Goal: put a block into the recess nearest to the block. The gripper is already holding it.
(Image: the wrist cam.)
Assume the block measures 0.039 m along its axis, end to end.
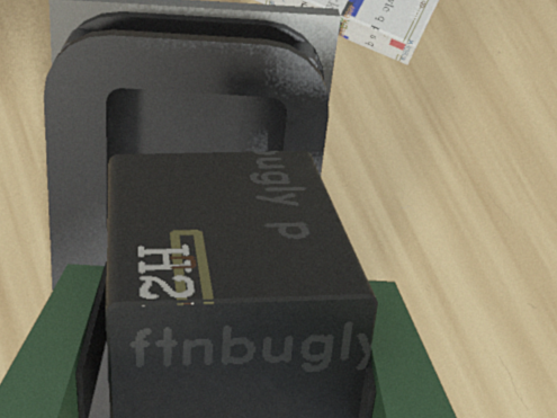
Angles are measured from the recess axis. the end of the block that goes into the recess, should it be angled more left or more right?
right
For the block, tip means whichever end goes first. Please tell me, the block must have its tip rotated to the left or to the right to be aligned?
To the right.
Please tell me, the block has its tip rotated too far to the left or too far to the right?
Too far to the left.
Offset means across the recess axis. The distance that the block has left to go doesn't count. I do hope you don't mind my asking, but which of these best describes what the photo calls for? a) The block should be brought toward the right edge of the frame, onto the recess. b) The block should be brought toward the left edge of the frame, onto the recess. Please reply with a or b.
b
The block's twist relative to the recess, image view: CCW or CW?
CCW
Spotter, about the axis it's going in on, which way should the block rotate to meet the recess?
Clockwise
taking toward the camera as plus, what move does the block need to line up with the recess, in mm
-6 mm
